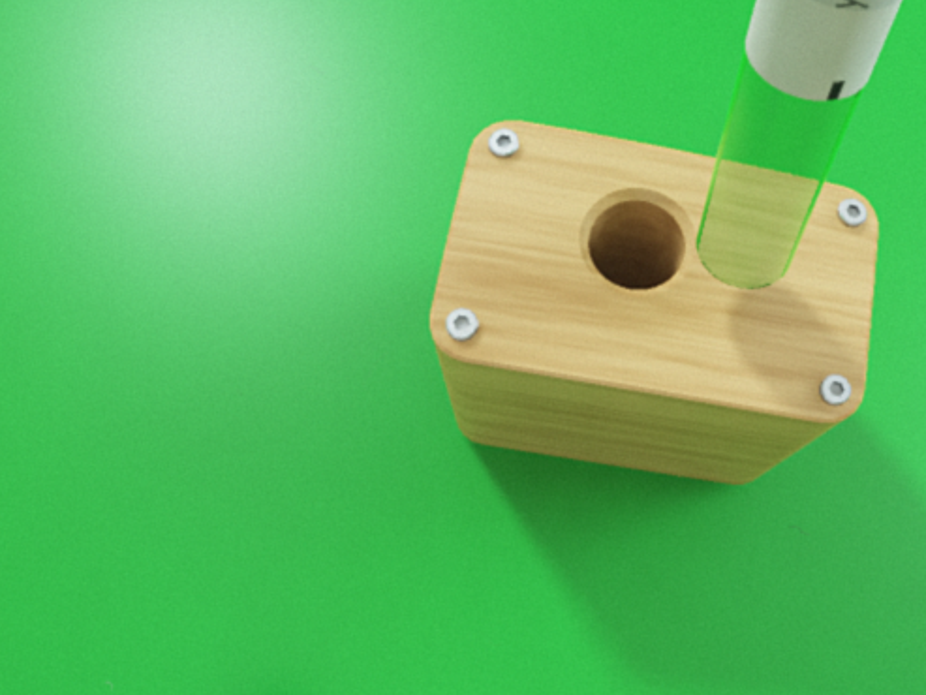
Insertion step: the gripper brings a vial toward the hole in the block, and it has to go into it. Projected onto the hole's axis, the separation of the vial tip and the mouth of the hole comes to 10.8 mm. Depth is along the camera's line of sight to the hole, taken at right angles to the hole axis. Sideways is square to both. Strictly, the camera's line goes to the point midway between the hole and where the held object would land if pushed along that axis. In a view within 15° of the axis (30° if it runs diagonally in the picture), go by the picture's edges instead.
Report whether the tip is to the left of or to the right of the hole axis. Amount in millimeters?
Right, 15.9 mm

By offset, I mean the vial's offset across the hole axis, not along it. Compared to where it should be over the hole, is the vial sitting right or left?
right

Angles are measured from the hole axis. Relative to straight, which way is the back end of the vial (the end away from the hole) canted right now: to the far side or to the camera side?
Far side

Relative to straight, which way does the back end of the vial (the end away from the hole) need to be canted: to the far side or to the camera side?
Camera side

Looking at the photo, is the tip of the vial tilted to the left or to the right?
To the right.

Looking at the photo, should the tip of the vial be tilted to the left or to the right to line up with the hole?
To the left.

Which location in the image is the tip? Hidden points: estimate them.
[743, 250]

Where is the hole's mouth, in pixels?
[638, 240]

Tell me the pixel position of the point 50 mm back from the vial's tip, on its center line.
[821, 17]

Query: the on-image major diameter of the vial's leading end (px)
88 px

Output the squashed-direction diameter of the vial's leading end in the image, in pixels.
72 px

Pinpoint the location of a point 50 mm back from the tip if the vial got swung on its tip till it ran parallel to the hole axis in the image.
[846, 82]

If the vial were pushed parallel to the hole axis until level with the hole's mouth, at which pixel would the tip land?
[729, 274]

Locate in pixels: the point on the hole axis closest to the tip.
[647, 213]
